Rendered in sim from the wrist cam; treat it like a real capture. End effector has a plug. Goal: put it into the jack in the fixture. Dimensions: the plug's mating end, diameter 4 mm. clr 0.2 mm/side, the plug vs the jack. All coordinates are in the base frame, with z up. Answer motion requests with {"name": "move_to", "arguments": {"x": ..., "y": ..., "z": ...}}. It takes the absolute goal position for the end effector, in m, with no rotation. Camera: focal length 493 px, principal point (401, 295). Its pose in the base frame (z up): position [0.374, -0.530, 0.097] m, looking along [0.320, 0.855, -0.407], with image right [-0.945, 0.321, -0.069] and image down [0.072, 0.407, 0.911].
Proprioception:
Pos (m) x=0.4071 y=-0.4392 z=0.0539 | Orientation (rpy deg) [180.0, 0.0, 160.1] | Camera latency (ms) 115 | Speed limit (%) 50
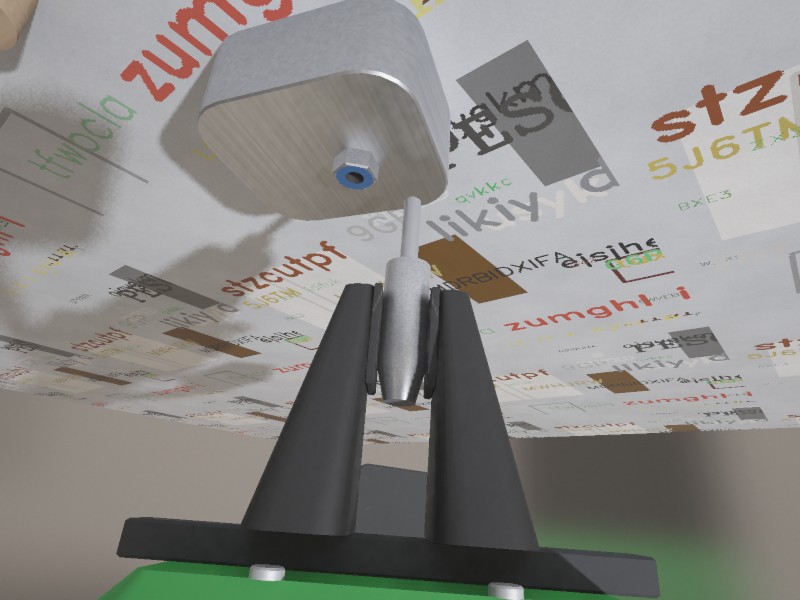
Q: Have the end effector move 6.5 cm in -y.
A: {"name": "move_to", "arguments": {"x": 0.4071, "y": -0.5042, "z": 0.0539}}
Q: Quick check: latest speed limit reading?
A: 50%
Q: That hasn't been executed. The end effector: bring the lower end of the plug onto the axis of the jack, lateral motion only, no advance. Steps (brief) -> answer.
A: Now at x=0.4071 y=-0.4392 z=0.0539
Move by x=0.0118 y=-0.0082 z=0.0000
x: 0.4071 + 0.0118 = 0.4189
y: -0.4392 - 0.0082 = -0.4474
z: 0.0539 + 0.0000 = 0.0539
=> {"name": "move_to", "arguments": {"x": 0.4189, "y": -0.4474, "z": 0.0539}}
